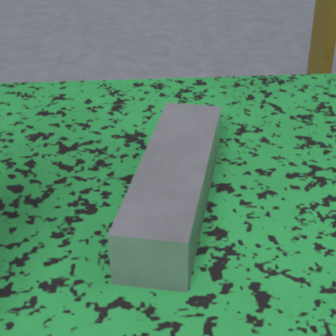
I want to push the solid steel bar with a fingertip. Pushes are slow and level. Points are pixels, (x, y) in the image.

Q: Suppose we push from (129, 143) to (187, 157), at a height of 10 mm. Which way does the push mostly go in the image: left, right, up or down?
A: right

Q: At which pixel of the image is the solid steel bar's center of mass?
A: (175, 180)

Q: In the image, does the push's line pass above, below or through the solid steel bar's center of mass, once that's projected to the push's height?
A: Above it

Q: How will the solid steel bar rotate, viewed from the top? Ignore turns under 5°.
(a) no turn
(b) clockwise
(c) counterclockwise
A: b
